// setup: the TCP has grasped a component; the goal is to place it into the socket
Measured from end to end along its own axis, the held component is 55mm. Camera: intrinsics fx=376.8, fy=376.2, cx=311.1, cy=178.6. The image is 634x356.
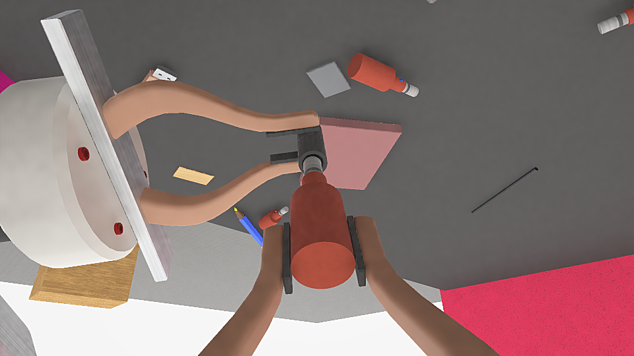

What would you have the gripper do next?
It's lined up and straight, so slide it straight in.
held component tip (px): (312, 163)
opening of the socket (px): (312, 163)
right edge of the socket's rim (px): (323, 162)
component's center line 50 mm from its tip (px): (321, 253)
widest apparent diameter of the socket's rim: 21 px
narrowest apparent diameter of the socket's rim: 18 px
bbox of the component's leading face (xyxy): [303, 155, 321, 171]
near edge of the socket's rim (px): (312, 154)
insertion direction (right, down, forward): [-0.05, -0.53, 0.84]
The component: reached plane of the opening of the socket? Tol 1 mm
yes
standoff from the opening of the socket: 0 mm
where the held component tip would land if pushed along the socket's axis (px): (312, 163)
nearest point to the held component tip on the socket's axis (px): (312, 163)
